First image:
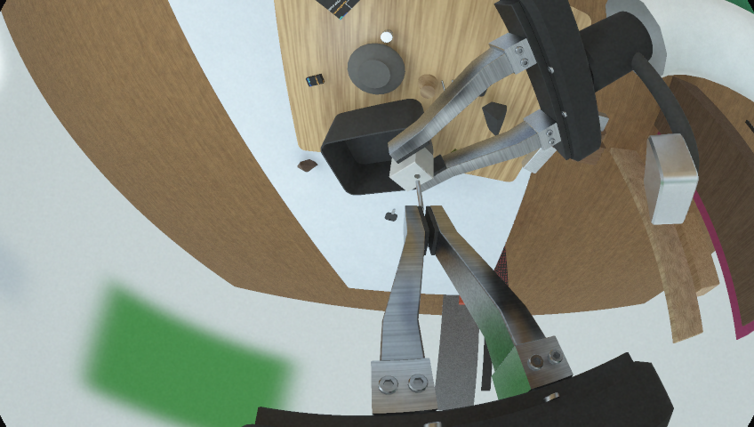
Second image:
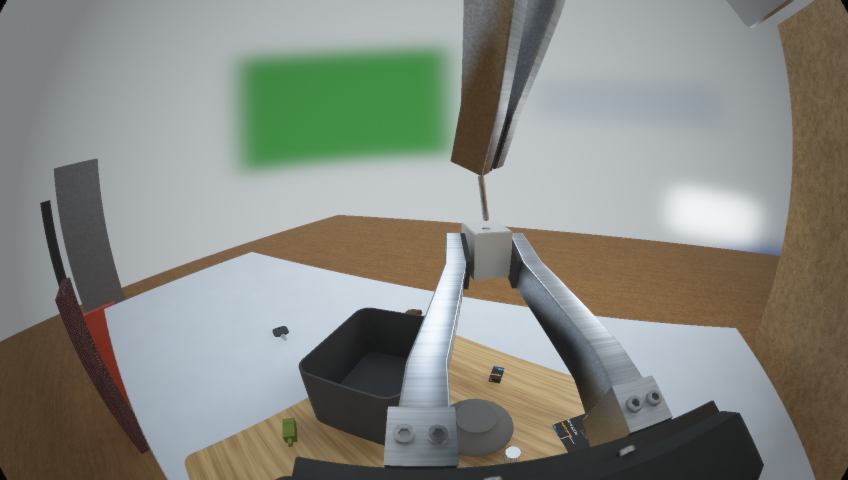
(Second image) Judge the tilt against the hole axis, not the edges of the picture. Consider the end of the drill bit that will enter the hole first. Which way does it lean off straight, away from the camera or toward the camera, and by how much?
Away from the camera, 7°
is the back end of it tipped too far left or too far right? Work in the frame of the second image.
left
